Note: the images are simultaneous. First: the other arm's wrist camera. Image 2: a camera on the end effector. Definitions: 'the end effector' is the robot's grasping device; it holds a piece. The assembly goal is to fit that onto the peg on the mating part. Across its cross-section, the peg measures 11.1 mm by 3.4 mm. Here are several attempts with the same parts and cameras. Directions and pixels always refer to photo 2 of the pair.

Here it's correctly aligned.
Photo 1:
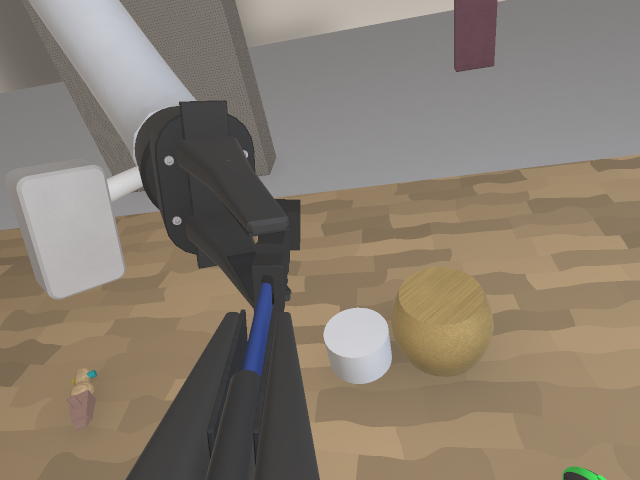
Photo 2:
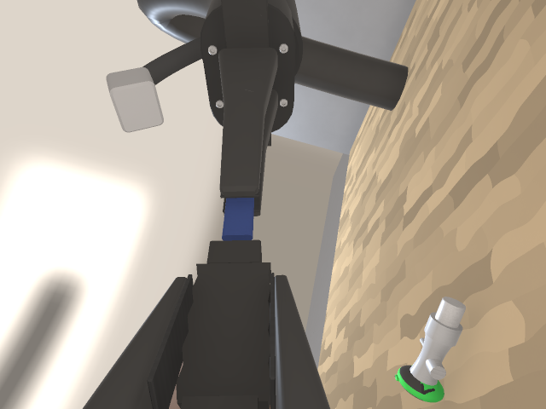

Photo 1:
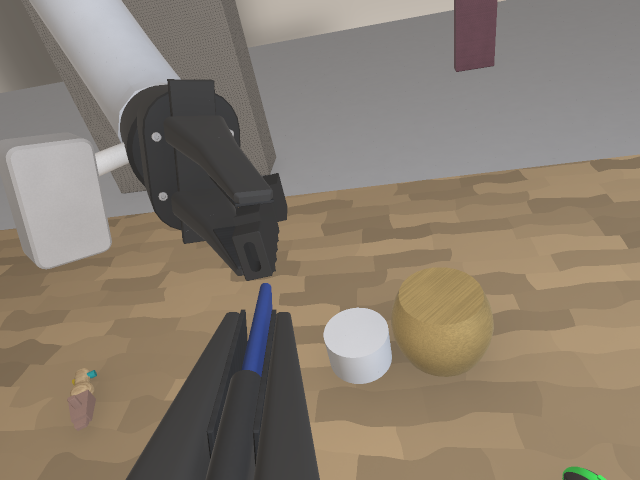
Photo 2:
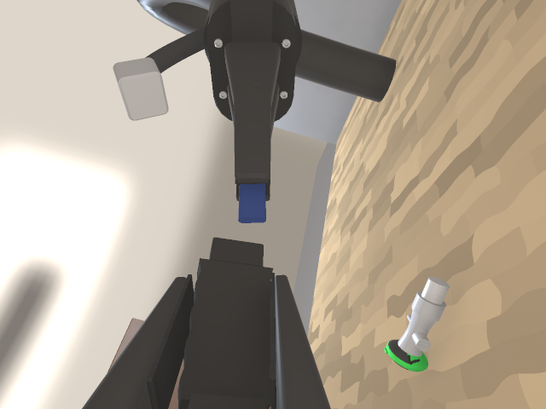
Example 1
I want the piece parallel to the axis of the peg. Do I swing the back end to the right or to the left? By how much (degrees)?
right, 2°

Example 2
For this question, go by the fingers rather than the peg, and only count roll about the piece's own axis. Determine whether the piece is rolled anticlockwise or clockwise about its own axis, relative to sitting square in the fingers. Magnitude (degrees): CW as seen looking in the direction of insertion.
clockwise, 15°
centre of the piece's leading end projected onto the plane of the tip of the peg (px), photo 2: (238, 209)

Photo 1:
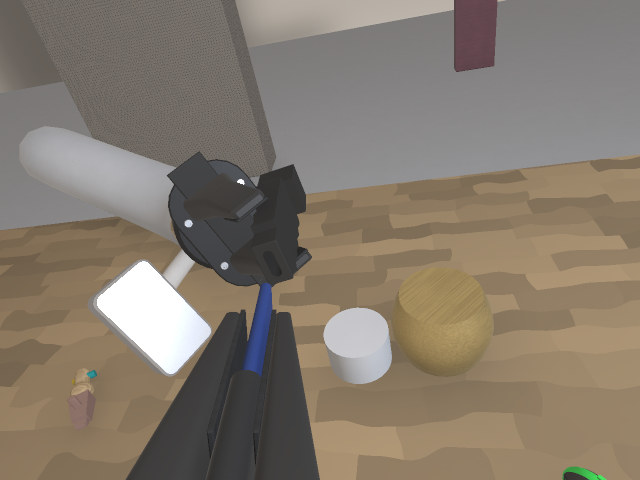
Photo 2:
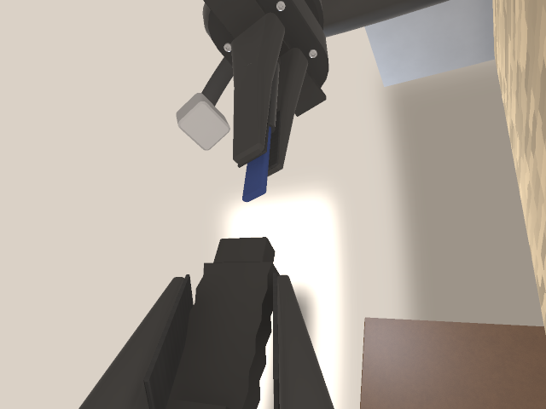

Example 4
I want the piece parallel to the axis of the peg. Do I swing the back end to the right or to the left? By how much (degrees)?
right, 6°

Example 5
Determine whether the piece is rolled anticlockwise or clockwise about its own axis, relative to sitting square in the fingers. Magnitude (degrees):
anticlockwise, 17°
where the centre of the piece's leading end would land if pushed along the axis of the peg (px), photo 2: (253, 195)

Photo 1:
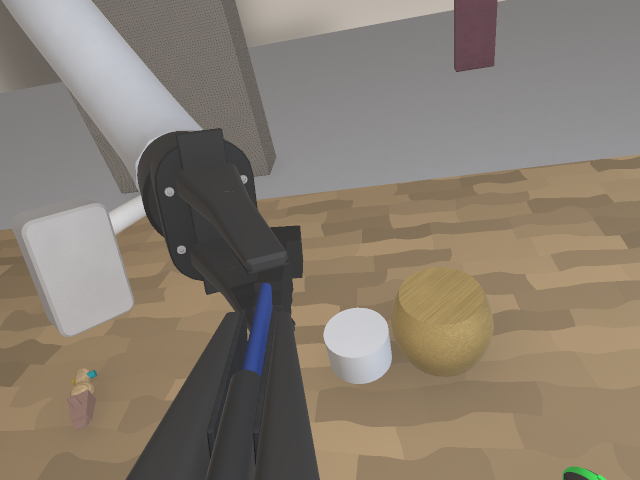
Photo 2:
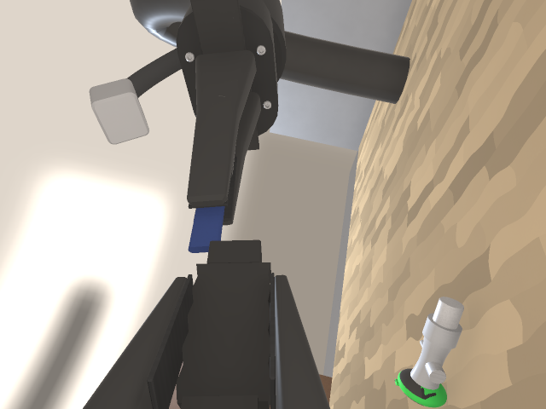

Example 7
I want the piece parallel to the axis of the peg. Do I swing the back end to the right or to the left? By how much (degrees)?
0°

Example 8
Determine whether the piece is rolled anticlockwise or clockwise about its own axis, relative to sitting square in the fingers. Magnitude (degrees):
0°
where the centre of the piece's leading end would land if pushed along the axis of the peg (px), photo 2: (236, 248)
